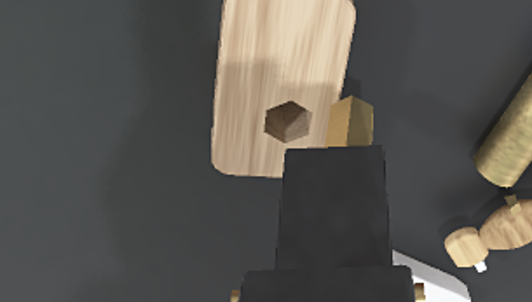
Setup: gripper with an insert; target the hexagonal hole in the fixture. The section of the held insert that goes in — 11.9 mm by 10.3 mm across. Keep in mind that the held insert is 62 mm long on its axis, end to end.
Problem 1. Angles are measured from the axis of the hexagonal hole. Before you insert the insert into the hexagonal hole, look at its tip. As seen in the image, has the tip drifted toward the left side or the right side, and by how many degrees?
The right side, 10.6 degrees

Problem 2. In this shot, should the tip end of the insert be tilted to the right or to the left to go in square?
It should be tilted to the left.

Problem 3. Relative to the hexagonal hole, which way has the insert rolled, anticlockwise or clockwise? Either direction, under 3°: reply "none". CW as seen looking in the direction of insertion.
anticlockwise

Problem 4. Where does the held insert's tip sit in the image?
[352, 115]

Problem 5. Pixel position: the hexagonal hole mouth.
[288, 122]

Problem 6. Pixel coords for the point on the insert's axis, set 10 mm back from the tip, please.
[349, 139]

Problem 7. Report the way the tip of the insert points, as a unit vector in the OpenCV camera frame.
[0.03, -0.55, 0.84]

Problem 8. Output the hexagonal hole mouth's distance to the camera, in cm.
20.0 cm

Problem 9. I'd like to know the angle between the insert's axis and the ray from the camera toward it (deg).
34.9

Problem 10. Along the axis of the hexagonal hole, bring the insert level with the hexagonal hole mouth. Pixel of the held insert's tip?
[351, 112]
